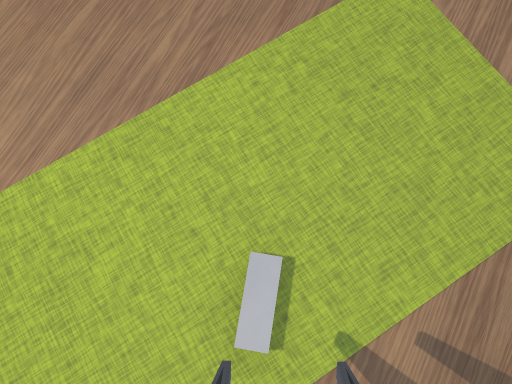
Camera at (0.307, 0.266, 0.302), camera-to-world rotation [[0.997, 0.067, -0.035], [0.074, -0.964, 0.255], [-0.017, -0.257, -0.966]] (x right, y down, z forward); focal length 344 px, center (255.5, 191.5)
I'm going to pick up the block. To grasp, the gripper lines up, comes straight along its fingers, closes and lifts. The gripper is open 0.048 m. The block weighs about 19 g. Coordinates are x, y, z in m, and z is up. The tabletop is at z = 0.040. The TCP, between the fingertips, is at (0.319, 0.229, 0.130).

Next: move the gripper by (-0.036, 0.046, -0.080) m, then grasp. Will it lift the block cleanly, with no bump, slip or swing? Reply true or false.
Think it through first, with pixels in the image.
Open fingertips: (196, 268) and (263, 268)
Their height above the table: 0.010 m
Way in: a finger hits the block at (265, 279).
Answer: false
